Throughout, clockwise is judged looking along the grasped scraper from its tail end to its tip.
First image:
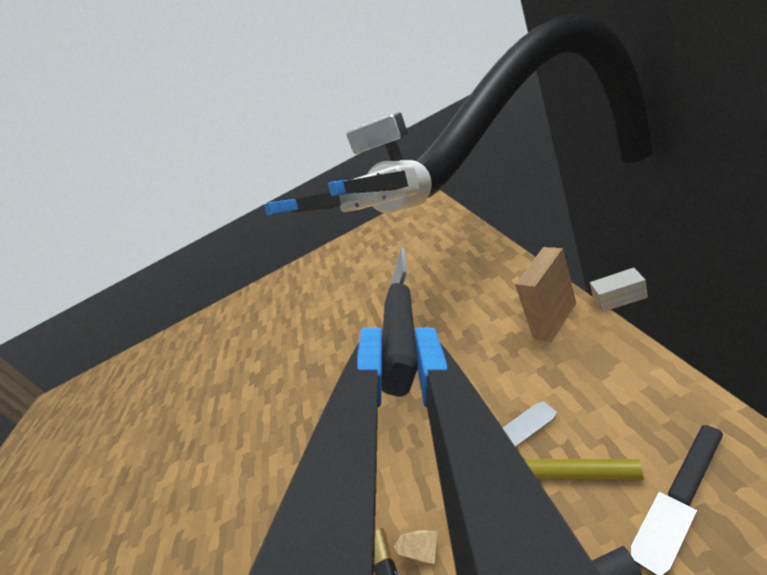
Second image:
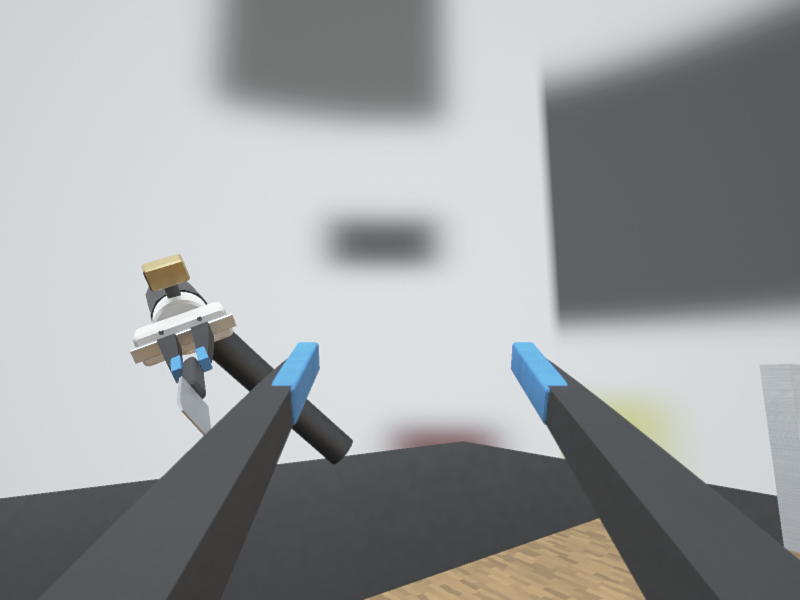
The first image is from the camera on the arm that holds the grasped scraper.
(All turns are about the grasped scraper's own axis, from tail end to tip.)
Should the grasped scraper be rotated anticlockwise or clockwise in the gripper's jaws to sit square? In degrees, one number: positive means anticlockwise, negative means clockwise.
16
